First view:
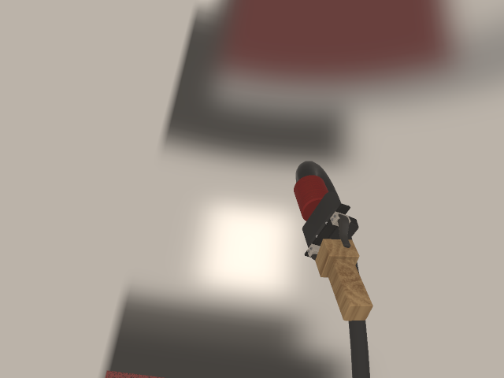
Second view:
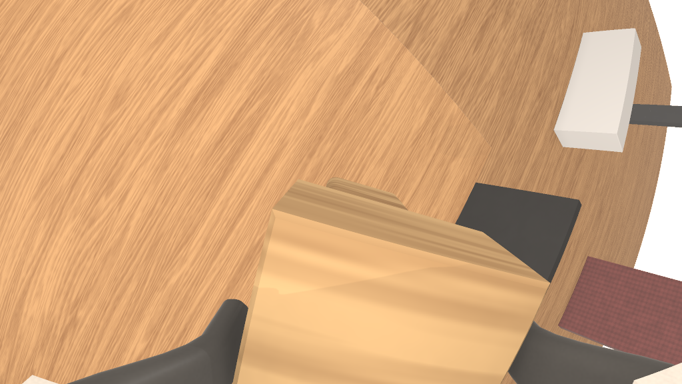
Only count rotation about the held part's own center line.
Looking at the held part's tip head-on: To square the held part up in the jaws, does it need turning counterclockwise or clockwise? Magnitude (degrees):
16 degrees clockwise
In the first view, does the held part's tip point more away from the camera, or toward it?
toward
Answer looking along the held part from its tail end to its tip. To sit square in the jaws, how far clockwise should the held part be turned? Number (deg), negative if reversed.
-16
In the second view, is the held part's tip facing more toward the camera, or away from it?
away
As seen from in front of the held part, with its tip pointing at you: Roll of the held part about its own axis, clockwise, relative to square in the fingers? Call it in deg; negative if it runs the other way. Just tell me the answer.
-16
